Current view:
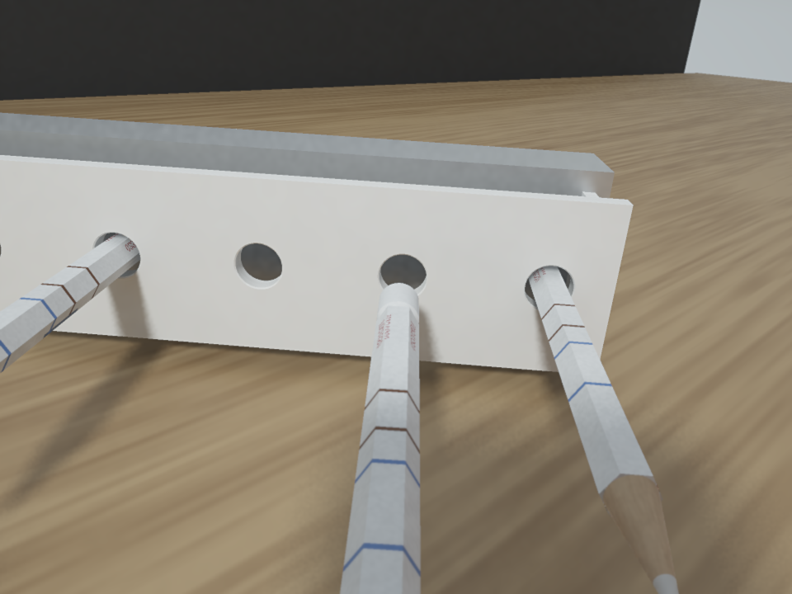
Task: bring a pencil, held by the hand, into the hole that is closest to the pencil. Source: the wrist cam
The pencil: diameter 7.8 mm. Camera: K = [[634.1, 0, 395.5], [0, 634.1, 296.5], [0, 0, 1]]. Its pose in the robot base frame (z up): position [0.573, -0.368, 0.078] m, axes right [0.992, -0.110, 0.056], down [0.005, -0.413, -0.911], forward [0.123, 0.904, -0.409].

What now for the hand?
Tilt the pencil's rear end 2 degrees to the left, pivoting on its leading end. Move the pencil 0.9 mm further from the camera. Then guide it straight in.

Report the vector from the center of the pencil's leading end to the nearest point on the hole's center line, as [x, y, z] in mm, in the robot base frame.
[0.0, 0.0, -0.9]

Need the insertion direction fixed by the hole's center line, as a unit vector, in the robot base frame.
[0.18, 0.98, 0.00]

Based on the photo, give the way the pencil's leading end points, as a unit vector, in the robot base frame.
[0.14, 0.99, 0.00]
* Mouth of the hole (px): (402, 277)
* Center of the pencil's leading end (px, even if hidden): (399, 299)
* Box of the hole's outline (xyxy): [378, 254, 426, 299]
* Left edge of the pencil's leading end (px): (384, 297)
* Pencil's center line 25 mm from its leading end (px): (395, 363)
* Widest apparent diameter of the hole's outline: 48 px
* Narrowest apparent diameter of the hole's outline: 44 px
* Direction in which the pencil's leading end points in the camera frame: [0.03, -0.41, 0.91]
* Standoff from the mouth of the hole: 13.7 mm
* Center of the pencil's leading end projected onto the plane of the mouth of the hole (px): (403, 273)
